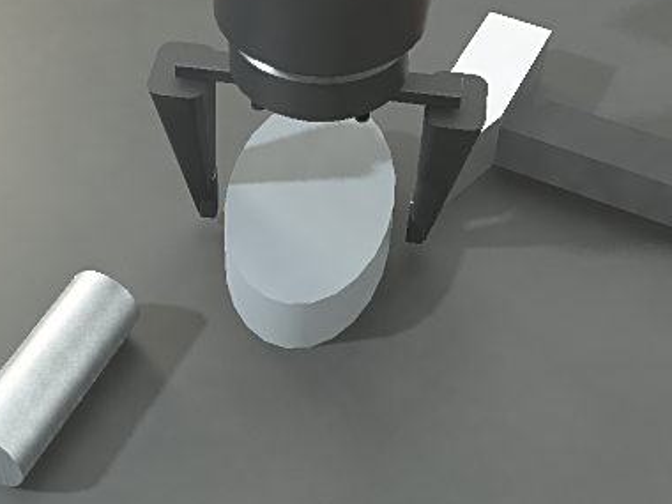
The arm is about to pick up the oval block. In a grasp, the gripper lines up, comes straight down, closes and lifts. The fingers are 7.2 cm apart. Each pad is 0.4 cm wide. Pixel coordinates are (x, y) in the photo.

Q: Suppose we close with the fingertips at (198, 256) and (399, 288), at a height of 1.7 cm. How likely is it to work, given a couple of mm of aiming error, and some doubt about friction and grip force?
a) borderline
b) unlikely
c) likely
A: c
